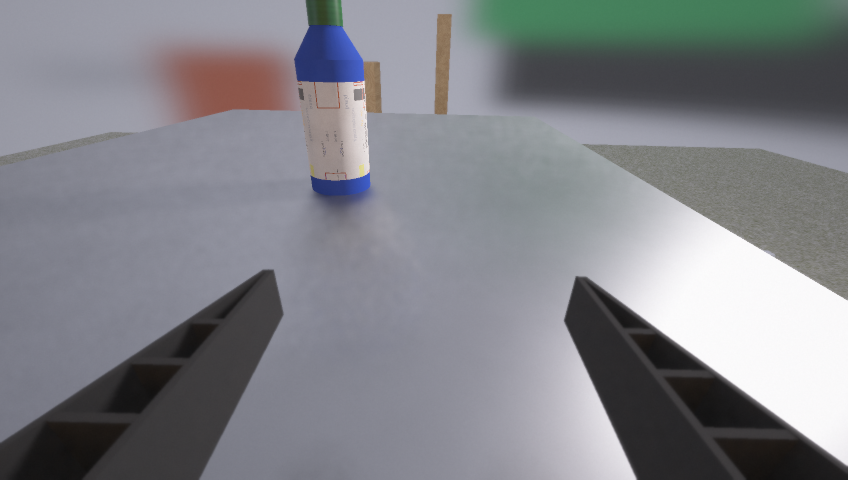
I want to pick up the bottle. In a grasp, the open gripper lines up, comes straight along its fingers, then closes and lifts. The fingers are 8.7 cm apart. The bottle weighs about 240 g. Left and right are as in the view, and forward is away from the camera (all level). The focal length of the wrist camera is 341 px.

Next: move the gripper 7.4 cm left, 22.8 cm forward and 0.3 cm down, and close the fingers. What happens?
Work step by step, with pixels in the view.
Open fingertips: [292, 139] and [389, 141]
Their height above the table: 4.9 cm
Way in: clear.
The fingers overlap it by 0.7 cm from their tips.
They meet a corner or a slope.
That's too steep for friction to hold.
Answer: It slips out as the fingers close.

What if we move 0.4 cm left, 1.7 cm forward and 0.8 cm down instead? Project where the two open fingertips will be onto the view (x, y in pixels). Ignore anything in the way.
[290, 282] and [534, 288]

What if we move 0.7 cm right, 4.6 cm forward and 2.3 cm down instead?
[342, 272] and [536, 276]
